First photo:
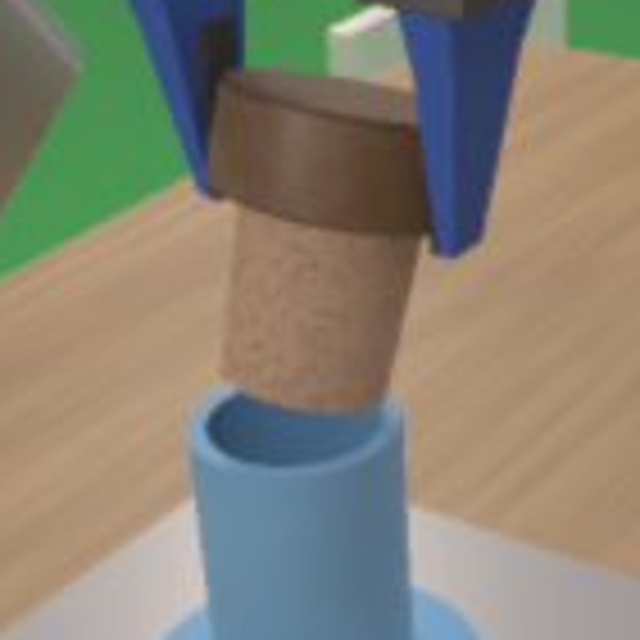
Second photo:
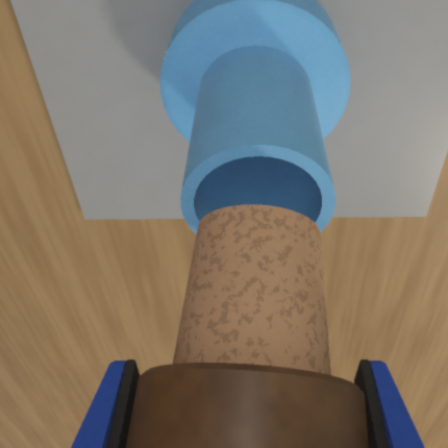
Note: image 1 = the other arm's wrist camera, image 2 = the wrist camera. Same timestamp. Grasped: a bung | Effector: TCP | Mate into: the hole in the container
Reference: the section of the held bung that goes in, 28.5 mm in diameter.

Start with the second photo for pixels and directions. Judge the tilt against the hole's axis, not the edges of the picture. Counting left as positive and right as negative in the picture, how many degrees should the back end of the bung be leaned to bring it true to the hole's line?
-4°

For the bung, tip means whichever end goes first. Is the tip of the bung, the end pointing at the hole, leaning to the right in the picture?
Yes

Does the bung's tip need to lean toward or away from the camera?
It needs to lean away from the camera.

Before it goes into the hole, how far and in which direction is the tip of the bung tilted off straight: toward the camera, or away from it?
17° toward the camera

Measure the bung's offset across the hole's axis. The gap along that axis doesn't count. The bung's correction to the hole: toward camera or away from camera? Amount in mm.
Toward camera, 3 mm.
